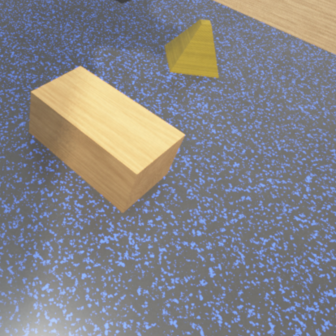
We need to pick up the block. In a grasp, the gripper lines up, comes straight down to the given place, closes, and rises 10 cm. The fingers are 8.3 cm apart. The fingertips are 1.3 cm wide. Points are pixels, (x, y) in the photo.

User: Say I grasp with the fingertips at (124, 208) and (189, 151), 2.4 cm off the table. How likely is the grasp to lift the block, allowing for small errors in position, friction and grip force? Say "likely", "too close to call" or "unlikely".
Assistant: too close to call
